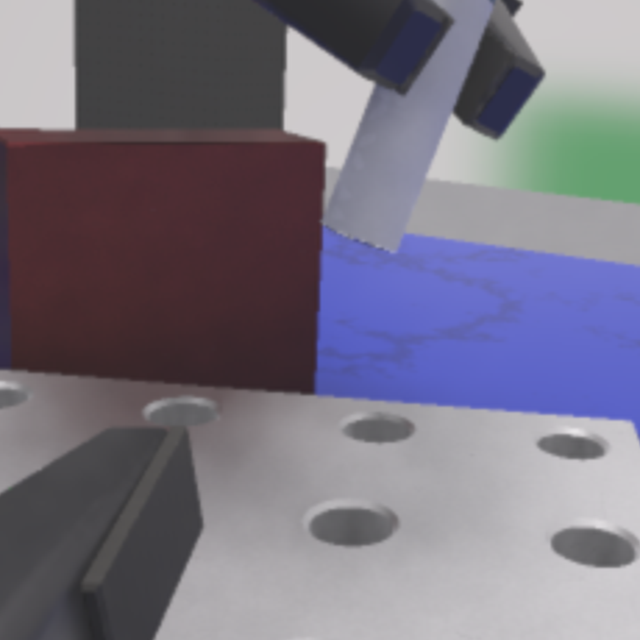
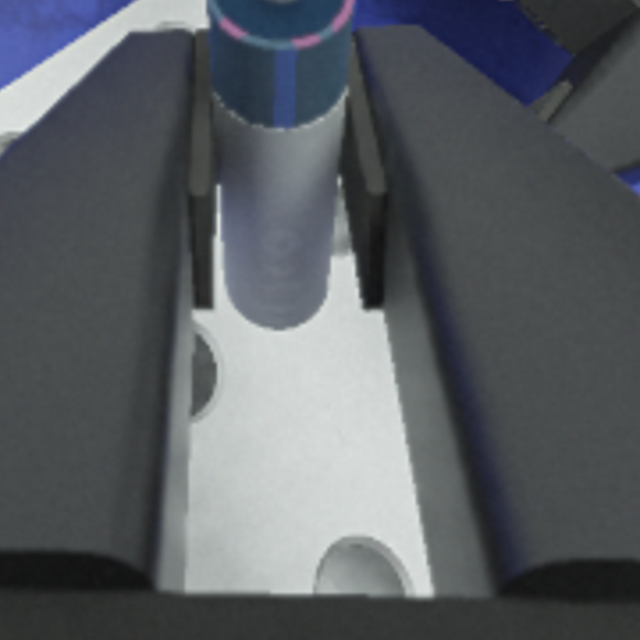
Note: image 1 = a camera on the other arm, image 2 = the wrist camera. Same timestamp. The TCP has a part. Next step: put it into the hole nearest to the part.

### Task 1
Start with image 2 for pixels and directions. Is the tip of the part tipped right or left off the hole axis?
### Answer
right

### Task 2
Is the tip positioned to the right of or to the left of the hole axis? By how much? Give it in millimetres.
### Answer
0 mm

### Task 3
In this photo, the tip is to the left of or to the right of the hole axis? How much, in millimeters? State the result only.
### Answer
0 mm

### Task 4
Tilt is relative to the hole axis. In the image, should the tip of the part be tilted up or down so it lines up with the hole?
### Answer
up

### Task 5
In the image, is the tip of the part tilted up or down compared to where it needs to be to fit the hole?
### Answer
down

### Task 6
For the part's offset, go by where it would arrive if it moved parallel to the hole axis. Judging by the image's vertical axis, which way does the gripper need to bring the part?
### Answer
Up

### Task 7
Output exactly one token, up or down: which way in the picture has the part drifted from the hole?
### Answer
down
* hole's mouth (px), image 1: (351, 521)
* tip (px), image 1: (358, 238)
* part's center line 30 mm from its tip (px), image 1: (443, 20)
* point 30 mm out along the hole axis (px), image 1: (363, 310)
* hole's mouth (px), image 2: (176, 368)
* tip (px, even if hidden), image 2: (276, 278)
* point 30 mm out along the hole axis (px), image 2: (248, 288)
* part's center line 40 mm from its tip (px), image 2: (279, 22)
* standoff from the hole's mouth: 39 mm
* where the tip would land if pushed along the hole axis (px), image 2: (175, 385)
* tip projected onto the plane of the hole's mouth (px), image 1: (343, 515)

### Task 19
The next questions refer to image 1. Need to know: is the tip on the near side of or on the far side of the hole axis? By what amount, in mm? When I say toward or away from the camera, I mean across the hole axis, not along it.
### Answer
far side, 2 mm

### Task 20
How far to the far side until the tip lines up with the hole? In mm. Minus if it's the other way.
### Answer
-2
